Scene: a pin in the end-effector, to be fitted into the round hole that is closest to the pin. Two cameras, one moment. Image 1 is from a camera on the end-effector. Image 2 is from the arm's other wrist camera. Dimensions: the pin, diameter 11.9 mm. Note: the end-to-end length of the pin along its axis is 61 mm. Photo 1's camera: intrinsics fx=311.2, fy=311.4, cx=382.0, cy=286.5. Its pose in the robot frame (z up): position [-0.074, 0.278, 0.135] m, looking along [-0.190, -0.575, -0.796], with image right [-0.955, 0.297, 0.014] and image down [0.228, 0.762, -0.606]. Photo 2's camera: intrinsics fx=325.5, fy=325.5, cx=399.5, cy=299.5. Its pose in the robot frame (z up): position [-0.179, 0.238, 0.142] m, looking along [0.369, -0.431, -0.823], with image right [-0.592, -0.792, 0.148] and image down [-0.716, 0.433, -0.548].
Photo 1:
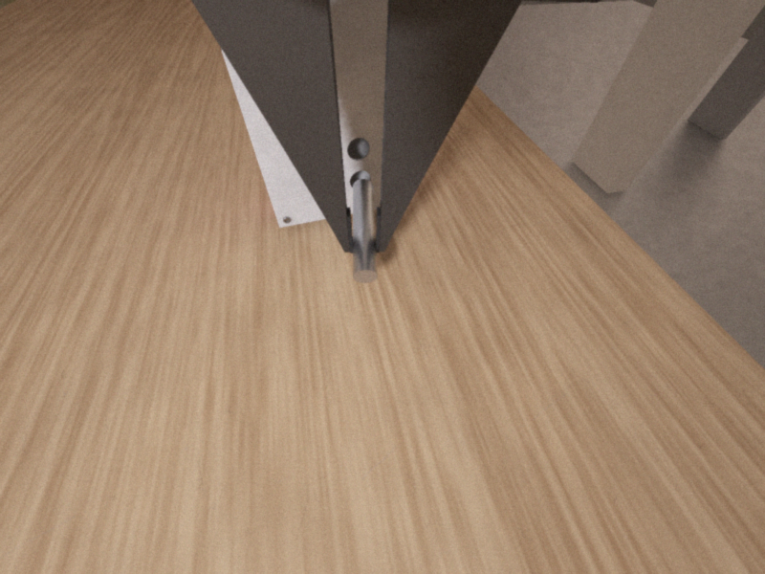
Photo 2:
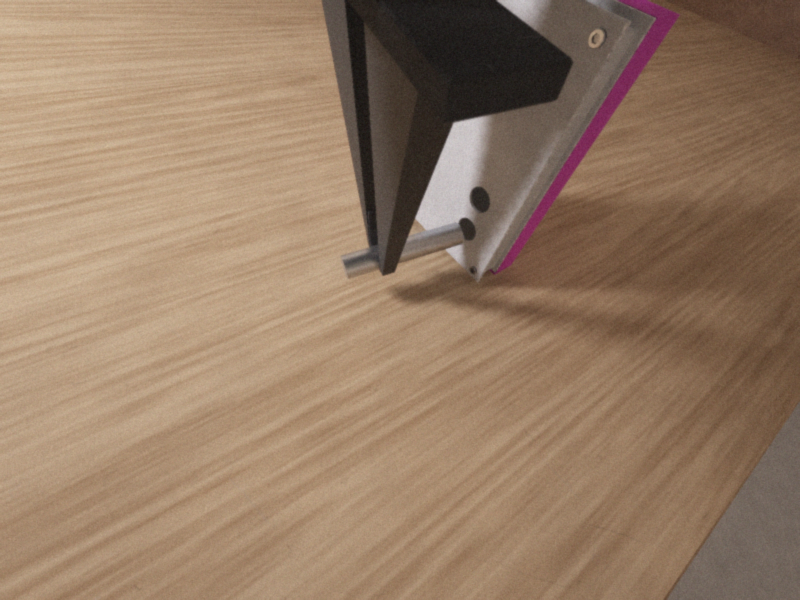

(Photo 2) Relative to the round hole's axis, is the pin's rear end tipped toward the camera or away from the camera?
Away

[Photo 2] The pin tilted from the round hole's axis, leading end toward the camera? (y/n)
Yes

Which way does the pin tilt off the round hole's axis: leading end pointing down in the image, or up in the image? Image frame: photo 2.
Down

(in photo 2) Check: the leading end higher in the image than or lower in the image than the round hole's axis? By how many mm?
0.0 mm

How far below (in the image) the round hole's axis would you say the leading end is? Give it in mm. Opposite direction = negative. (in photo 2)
0.0
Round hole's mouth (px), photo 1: x=360, y=180
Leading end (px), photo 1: x=363, y=187
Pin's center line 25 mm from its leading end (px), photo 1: x=363, y=220
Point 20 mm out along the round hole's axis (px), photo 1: x=369, y=201
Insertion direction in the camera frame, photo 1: [-0.30, -0.76, 0.58]
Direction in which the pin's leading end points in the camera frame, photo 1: [-0.05, -0.87, 0.50]
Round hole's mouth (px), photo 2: x=466, y=229
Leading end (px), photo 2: x=457, y=233
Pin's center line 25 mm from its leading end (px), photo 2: x=412, y=246
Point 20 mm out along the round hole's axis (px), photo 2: x=438, y=243
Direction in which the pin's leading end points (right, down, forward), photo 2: [0.93, -0.31, 0.22]
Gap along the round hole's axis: 6.6 mm
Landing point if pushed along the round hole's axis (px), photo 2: x=466, y=229
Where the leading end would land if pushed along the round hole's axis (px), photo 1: x=360, y=180
